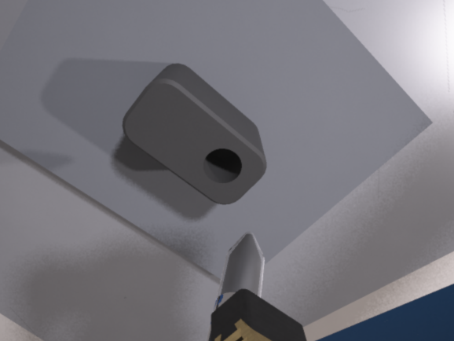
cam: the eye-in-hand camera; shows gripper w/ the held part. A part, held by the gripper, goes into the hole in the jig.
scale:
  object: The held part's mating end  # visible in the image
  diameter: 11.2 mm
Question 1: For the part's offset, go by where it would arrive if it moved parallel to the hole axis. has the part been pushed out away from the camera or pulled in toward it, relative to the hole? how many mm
pushed out away from the camera, 11.4 mm
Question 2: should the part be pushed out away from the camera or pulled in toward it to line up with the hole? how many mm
pulled in toward the camera, 11.4 mm
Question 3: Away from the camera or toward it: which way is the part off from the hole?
away
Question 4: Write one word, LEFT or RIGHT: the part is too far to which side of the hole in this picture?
RIGHT
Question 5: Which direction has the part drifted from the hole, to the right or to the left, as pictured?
It has drifted to the right.
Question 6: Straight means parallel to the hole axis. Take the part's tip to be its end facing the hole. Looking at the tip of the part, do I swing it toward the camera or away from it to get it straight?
Away
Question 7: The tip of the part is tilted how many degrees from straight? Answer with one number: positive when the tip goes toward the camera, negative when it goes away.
+5°
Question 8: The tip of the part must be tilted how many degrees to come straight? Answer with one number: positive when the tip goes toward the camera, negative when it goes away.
-5°
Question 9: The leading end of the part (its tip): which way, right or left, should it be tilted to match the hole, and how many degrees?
Left, 10°
